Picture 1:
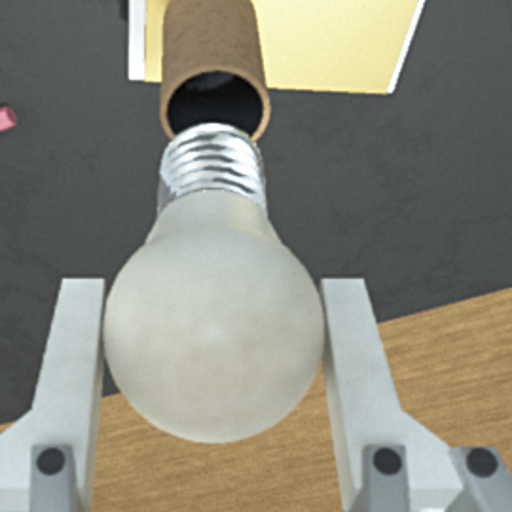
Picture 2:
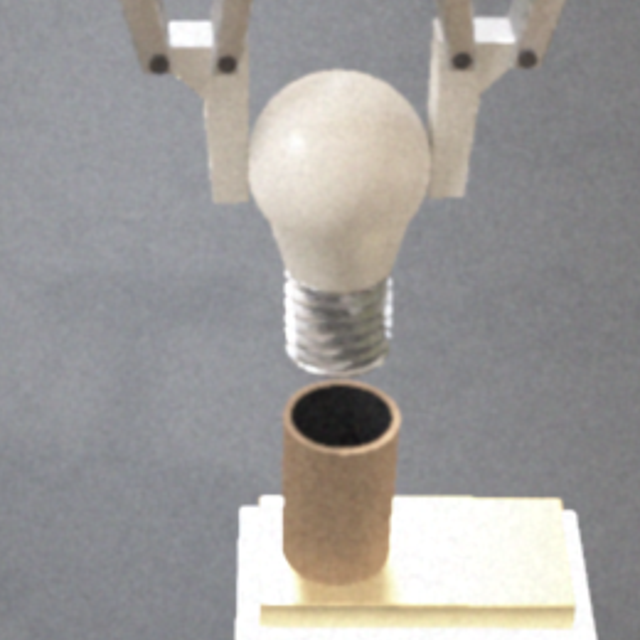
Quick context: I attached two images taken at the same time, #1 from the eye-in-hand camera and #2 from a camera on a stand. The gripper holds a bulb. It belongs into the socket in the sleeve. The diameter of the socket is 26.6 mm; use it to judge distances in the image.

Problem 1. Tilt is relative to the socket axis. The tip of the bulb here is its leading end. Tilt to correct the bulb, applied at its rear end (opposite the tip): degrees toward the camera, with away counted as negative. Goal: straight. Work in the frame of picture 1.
-4°

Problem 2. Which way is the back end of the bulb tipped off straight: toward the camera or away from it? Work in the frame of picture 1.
The back end is tipped toward the camera.

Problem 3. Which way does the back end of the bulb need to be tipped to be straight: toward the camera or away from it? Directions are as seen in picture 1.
The back end needs to be tipped away from the camera.

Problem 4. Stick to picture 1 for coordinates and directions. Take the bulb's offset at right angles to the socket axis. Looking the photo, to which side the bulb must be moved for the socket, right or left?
Right

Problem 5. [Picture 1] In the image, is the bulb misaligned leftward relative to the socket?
Yes
